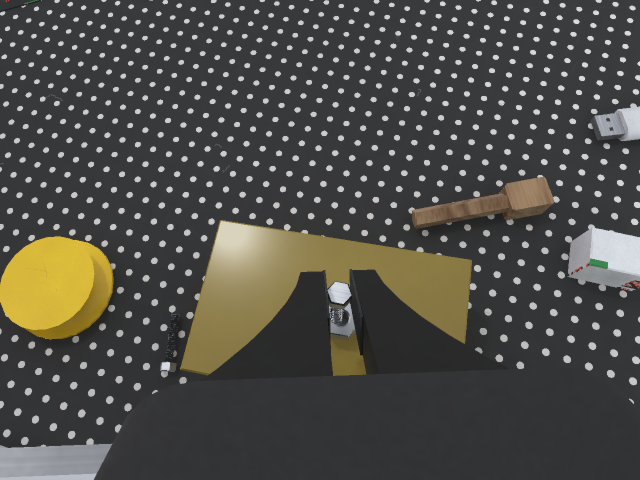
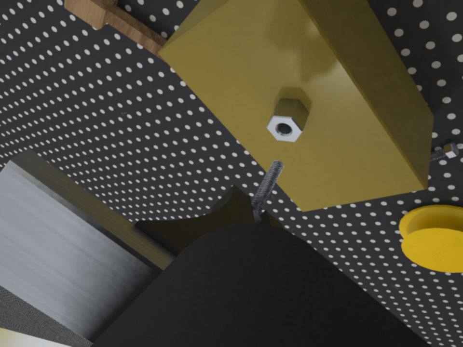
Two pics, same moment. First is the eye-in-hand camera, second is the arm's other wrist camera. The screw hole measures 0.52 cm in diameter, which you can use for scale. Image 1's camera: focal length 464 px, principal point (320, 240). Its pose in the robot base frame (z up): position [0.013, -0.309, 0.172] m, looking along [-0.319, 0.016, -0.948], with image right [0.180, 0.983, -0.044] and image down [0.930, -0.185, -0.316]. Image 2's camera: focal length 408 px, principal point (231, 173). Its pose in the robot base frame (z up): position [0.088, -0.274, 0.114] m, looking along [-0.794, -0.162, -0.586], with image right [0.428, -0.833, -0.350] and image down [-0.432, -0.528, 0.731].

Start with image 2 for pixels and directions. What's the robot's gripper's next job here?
Tilt the grasped bolt's back end 5 degrees to the right and 4 degrees toward the viewer, pivoting on its tip. Shift the grasped bolt 2.7 mm to the left and 1.5 mm away from the viewer. Then guide it straight in.
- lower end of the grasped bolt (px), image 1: (335, 317)
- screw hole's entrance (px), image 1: (341, 318)
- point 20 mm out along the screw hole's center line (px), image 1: (341, 307)
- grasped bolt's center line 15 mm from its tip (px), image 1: (337, 304)
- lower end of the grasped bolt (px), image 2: (278, 163)
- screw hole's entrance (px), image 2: (283, 129)
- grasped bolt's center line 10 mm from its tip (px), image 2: (266, 186)
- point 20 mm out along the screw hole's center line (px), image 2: (267, 170)
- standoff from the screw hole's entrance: 16.7 mm
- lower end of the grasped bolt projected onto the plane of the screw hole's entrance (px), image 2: (292, 129)
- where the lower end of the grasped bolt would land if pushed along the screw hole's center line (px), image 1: (336, 325)
